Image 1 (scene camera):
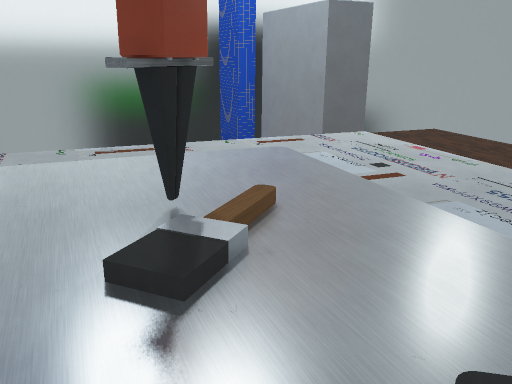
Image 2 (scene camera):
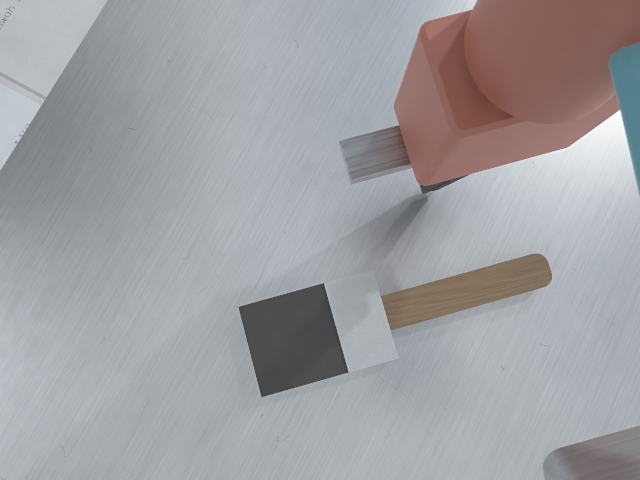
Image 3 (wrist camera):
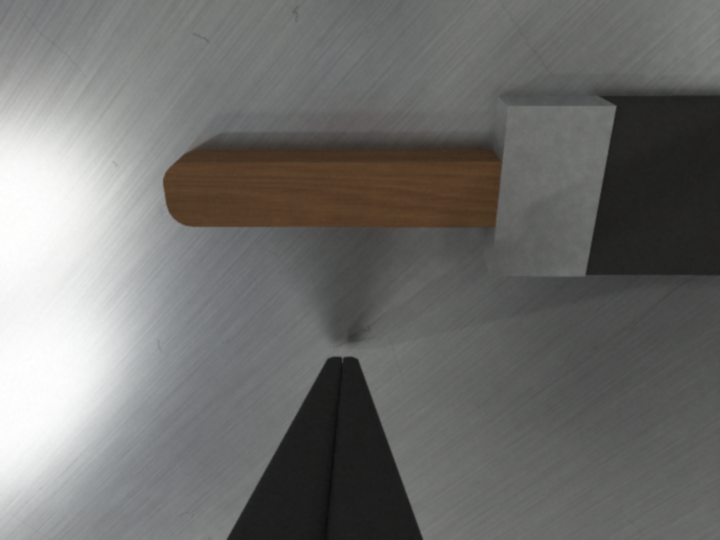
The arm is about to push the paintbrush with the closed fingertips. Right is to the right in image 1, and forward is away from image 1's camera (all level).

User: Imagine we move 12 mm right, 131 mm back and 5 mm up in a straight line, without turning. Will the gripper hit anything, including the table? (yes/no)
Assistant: yes
